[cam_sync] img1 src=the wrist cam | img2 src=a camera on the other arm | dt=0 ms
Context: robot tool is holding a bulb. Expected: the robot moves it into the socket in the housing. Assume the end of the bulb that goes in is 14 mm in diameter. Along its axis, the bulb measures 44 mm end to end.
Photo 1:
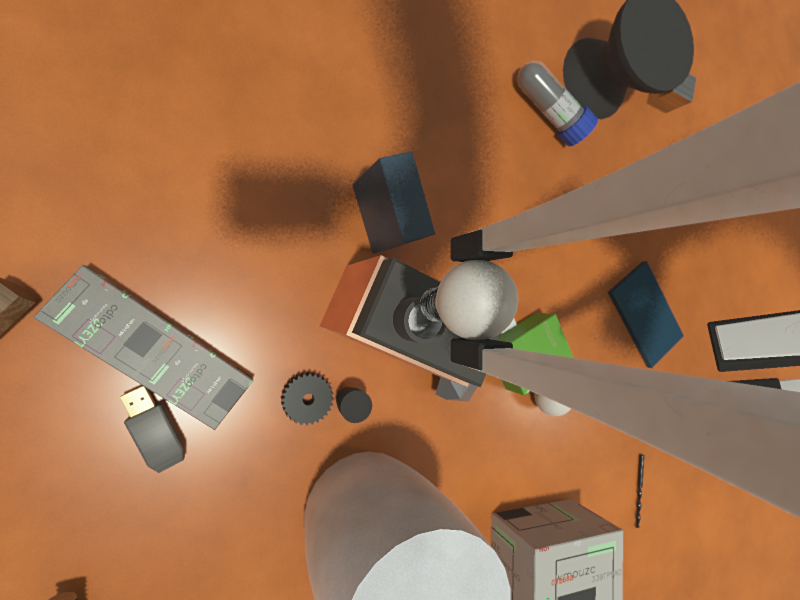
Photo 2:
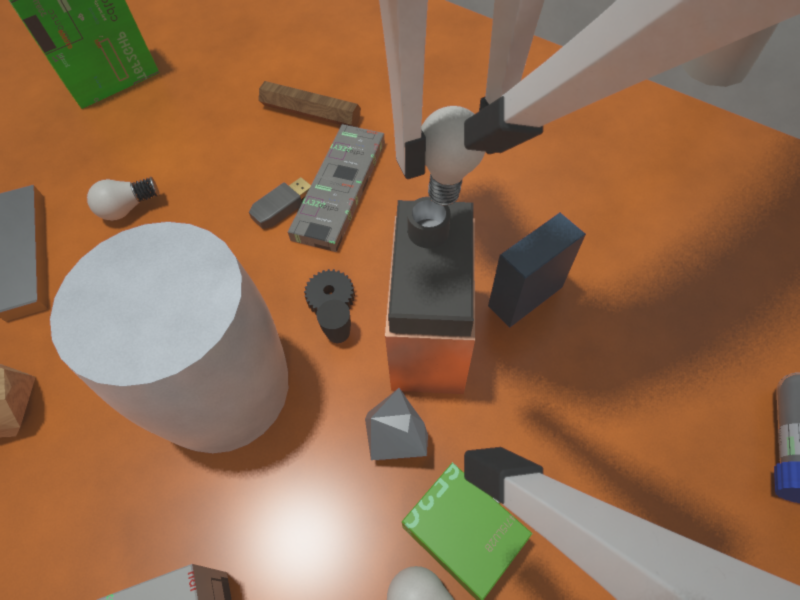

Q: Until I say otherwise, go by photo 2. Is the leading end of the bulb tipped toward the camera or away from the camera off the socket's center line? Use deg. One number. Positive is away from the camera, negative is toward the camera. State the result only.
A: 0.3
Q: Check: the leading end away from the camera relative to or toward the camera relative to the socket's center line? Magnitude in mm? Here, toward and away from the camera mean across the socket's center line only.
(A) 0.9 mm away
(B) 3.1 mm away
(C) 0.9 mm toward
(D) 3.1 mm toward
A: B
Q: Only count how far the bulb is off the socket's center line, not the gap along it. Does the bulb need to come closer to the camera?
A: Yes.
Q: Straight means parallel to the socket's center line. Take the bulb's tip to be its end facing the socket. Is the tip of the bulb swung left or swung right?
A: It's swung left.
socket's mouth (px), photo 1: (425, 320)
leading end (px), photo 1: (435, 304)
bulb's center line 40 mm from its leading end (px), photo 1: (493, 298)
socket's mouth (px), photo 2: (428, 213)
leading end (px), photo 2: (443, 193)
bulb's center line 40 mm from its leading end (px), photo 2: (455, 123)
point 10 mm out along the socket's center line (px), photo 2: (429, 198)
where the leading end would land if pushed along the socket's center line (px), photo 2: (442, 208)
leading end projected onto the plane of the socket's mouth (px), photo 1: (425, 304)
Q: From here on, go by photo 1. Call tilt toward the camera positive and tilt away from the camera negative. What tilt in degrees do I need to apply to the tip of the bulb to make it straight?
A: -1.6°
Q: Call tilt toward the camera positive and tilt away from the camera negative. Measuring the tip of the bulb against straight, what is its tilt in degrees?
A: +1.6°
